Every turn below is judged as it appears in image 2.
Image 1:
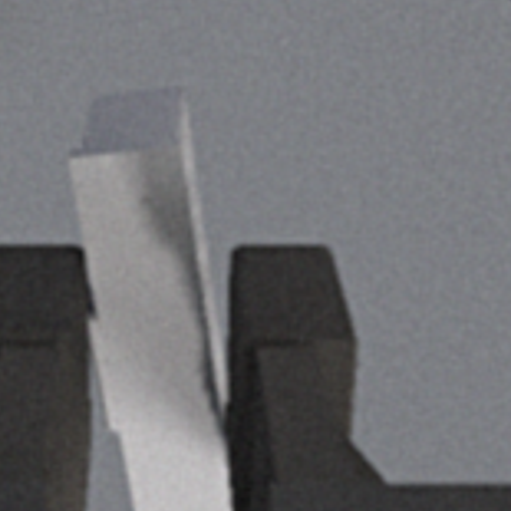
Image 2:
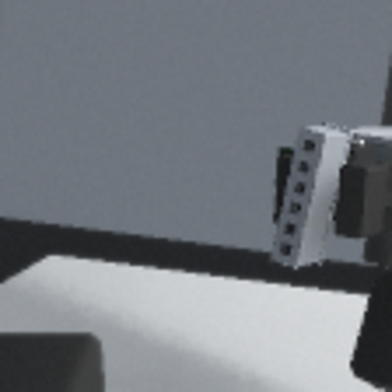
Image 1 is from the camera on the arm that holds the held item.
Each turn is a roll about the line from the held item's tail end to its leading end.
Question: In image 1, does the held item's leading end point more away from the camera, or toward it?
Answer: away
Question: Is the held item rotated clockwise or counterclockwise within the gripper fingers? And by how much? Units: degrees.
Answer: clockwise, 8°
